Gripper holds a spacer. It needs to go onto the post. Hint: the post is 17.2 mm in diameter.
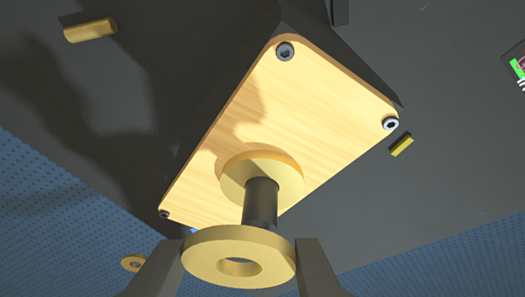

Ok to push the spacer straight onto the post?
Not yet. Move the spacer 6.9 mm right and 6.2 mm away from the camera. Then guide it straight on.
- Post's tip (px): [258, 233]
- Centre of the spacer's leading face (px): [240, 252]
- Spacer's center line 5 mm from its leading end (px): [238, 265]
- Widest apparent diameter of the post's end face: 29 px
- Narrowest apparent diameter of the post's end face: 14 px
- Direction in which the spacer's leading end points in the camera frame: [0.06, -0.69, 0.72]
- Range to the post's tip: 12.9 cm
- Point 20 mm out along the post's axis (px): [254, 279]
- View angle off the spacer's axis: 65 degrees
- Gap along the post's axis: 12.4 mm
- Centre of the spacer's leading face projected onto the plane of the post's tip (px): [243, 225]
